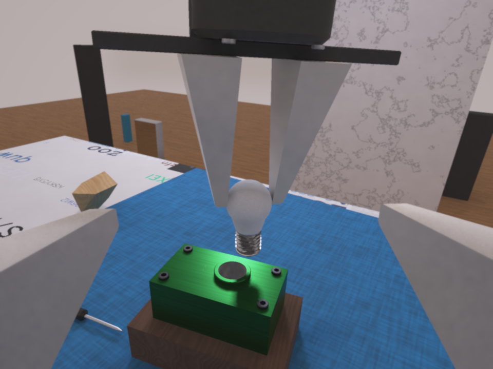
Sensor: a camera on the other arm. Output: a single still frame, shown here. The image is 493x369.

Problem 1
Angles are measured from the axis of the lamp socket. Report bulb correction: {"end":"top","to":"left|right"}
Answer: {"end":"top","to":"right"}
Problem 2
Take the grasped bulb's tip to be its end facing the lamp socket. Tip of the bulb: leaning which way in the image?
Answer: Right
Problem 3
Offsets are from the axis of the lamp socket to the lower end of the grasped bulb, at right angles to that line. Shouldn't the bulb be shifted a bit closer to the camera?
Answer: Yes
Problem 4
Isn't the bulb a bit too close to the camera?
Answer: No
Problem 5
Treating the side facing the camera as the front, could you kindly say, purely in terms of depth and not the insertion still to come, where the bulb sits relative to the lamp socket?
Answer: Behind it
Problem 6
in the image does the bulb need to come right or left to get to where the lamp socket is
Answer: left
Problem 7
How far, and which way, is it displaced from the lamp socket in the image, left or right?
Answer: 8.1 mm right
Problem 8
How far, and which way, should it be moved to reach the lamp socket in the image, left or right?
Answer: 8.1 mm left
